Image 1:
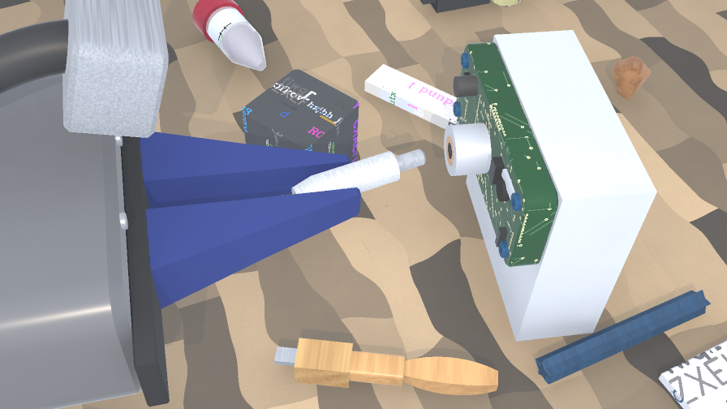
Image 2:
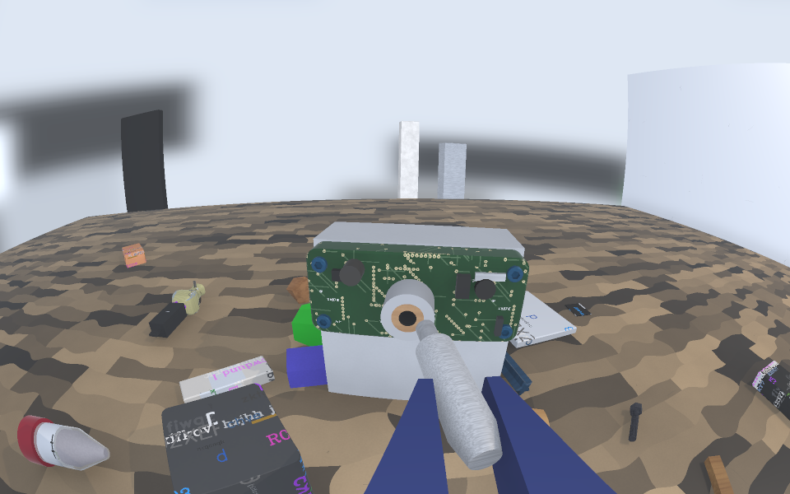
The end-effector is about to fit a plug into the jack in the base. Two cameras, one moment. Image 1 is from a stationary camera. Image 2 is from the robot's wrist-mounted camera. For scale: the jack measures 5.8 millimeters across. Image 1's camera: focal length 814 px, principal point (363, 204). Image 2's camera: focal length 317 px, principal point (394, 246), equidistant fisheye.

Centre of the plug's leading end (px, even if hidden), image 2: (424, 326)
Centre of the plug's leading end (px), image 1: (423, 156)
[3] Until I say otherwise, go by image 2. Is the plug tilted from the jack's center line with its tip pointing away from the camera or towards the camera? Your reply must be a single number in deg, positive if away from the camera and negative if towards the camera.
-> -1
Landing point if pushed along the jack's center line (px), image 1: (454, 153)
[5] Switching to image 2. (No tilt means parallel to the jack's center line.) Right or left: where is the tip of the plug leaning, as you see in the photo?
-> left
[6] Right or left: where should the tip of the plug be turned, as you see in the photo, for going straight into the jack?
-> right
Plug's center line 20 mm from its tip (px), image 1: (368, 173)
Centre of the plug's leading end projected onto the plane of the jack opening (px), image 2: (425, 308)
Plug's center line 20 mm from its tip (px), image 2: (445, 372)
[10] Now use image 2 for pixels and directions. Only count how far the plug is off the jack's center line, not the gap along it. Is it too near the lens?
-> Yes
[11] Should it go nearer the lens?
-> No
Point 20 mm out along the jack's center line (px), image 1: (392, 155)
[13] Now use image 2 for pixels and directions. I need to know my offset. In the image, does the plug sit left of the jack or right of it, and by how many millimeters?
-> Right of it, 5 mm
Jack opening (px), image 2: (407, 318)
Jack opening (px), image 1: (449, 150)
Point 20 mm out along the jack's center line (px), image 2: (402, 355)
